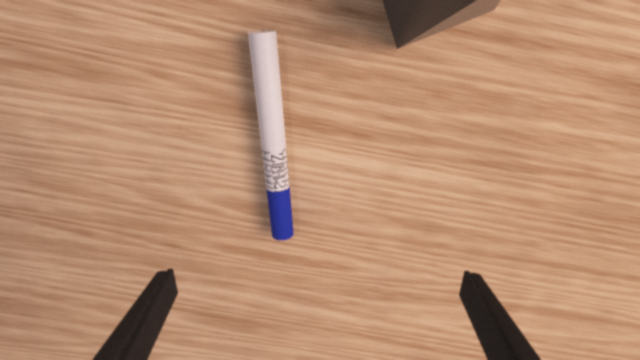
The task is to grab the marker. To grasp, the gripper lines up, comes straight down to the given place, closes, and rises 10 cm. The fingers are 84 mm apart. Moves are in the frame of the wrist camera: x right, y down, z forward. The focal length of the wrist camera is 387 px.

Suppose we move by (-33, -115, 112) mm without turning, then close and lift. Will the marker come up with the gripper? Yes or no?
Yes

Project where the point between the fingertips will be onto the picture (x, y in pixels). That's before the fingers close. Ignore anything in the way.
(262, 33)

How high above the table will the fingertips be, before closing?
3 mm

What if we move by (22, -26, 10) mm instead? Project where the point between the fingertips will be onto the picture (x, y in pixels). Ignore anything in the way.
(388, 193)

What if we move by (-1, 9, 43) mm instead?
(315, 276)

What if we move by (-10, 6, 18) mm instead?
(290, 284)

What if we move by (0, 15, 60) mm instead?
(319, 279)

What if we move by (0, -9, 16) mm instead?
(318, 242)

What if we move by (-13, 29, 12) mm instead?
(278, 359)

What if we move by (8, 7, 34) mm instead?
(339, 277)
